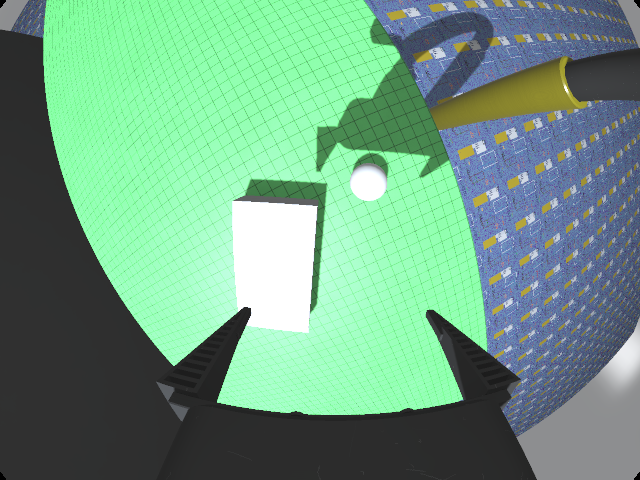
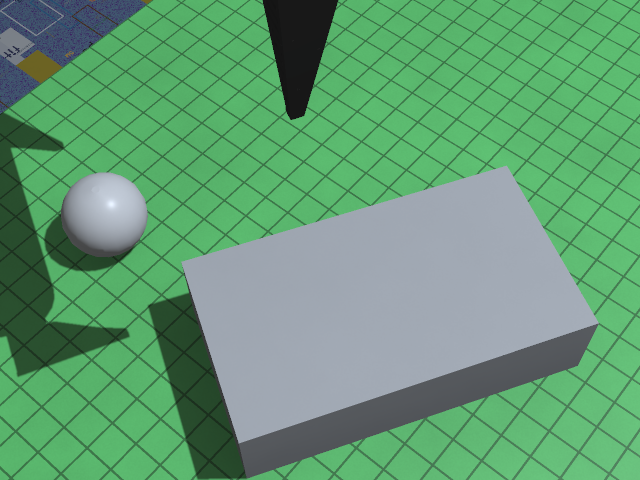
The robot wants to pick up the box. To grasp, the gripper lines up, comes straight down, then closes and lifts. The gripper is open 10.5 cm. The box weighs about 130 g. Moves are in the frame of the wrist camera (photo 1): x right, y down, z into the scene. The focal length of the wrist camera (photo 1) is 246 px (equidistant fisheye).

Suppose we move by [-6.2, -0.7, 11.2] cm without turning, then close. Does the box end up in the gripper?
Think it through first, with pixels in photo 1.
Open fingertips: [224, 272] and [322, 276]
Their height above the table: 4.7 cm
Way in: clear.
Between the pads: nothing. They close 0.7 cm short of it.
Answer: No

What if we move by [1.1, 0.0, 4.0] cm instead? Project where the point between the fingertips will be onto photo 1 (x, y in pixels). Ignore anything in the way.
[350, 298]

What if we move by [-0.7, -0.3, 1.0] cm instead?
[327, 304]

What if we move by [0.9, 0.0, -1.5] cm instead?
[359, 323]

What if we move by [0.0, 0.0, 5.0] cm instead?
[335, 295]
